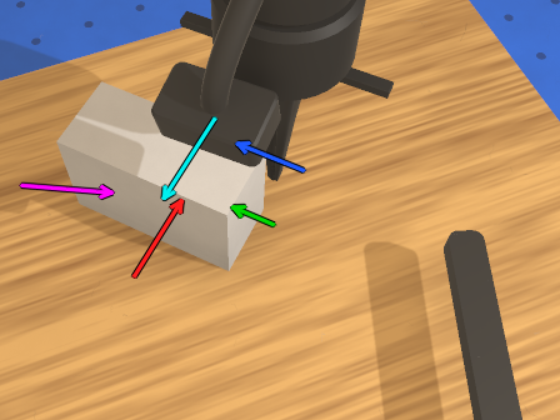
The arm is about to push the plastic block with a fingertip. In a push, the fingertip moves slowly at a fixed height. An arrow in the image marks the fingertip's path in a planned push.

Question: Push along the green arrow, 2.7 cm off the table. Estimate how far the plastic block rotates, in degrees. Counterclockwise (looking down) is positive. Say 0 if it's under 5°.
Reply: 0
